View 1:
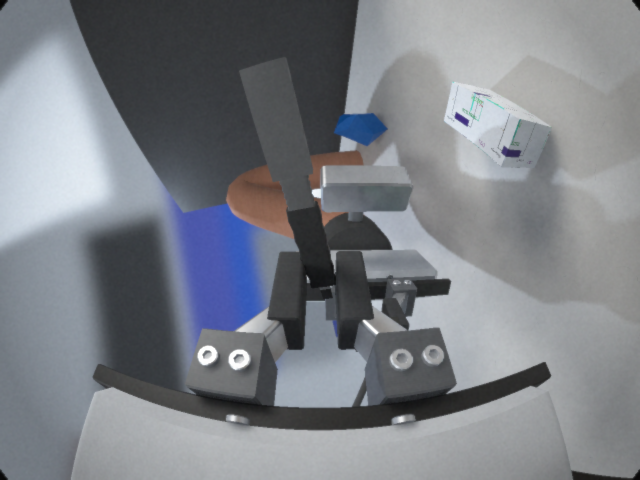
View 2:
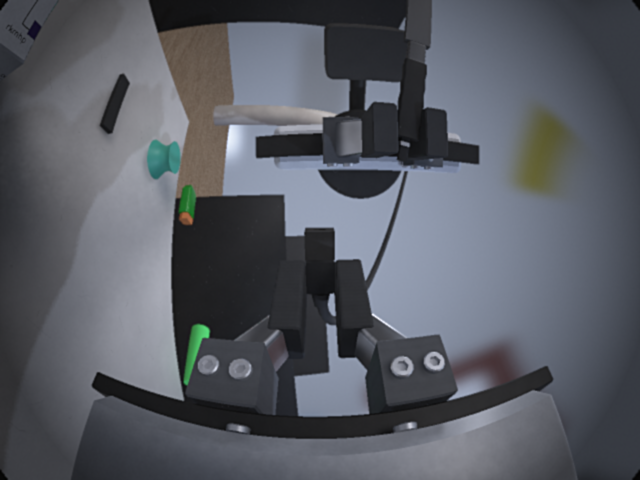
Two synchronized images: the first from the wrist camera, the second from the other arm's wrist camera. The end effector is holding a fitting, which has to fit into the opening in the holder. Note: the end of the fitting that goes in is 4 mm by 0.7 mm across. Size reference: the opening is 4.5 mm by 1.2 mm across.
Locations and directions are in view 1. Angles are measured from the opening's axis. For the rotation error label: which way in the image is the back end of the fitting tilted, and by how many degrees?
Left, 10°

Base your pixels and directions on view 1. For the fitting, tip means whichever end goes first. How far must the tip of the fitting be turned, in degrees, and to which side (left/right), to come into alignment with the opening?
10 degrees, left

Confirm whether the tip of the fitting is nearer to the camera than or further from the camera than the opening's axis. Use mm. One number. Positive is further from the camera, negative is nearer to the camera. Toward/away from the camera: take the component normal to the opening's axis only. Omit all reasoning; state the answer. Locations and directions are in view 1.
-11

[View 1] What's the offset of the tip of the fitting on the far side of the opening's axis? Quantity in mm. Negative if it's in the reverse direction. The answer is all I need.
-11

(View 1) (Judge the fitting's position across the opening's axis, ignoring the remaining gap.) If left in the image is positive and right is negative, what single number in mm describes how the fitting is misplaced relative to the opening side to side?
+28 mm

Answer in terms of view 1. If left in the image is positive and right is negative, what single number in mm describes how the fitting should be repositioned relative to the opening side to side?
-28 mm

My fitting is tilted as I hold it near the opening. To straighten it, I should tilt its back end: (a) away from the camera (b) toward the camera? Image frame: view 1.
a

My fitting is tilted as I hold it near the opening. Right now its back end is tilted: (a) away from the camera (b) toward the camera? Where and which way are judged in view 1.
b

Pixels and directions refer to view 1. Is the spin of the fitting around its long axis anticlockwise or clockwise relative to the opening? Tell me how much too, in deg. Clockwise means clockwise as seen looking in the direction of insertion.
Can't tell exactly from this view: probably between 20 degrees clockwise and 15 degrees anticlockwise. I'd look again from closer, or from another side.
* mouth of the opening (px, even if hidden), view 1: (389, 323)
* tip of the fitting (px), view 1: (328, 298)
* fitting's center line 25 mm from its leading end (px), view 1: (314, 250)
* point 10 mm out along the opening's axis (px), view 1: (394, 311)
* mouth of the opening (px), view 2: (319, 229)
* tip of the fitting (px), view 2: (401, 161)
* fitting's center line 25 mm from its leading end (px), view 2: (411, 98)
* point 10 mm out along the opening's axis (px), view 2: (319, 201)
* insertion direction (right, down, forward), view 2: [0.02, 0.97, 0.26]
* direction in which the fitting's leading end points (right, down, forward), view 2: [-0.17, 0.95, 0.24]
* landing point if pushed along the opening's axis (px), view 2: (399, 226)
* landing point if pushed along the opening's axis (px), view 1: (327, 330)

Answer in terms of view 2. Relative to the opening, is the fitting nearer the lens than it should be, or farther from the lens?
Farther

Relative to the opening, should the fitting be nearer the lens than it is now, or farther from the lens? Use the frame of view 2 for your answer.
Nearer
